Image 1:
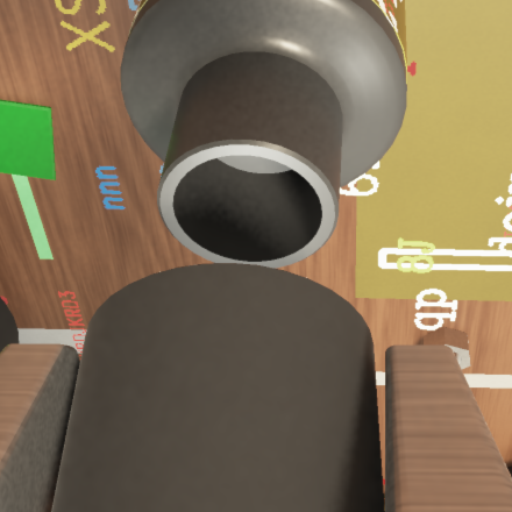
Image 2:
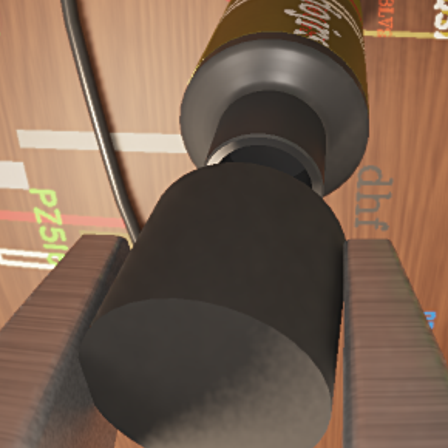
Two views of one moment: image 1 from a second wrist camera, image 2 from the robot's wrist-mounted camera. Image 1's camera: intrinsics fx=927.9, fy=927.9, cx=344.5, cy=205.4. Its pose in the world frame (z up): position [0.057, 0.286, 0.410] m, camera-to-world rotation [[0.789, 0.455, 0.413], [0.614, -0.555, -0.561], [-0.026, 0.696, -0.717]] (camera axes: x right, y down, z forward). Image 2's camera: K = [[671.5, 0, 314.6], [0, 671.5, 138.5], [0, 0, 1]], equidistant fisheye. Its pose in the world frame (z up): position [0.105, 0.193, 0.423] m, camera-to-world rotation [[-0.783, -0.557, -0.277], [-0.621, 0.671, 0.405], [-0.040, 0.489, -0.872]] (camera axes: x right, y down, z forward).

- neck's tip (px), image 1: (247, 211)
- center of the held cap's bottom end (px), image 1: (231, 351)
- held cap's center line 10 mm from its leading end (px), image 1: (224, 472)
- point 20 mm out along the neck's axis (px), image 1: (219, 408)
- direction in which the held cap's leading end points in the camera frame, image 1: [-0.03, -0.73, 0.69]
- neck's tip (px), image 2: (261, 189)
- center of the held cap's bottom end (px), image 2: (246, 249)
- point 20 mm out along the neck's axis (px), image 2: (241, 296)
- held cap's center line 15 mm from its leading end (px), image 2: (217, 345)
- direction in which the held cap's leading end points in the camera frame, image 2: [0.10, -0.45, 0.89]
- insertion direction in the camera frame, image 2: [0.04, -0.49, 0.87]
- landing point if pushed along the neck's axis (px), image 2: (260, 179)
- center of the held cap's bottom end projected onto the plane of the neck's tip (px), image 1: (249, 222)
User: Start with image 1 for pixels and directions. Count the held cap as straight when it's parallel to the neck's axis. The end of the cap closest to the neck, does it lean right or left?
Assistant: It leans left.
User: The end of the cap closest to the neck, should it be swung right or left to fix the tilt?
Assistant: It should be swung right.
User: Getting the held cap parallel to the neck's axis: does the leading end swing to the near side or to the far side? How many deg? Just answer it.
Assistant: 2° to the far side
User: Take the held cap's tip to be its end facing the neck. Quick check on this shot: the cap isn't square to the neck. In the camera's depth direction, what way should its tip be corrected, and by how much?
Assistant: Away from the camera, 2°
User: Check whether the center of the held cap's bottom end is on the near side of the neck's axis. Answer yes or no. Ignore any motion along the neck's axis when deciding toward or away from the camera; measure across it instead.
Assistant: no
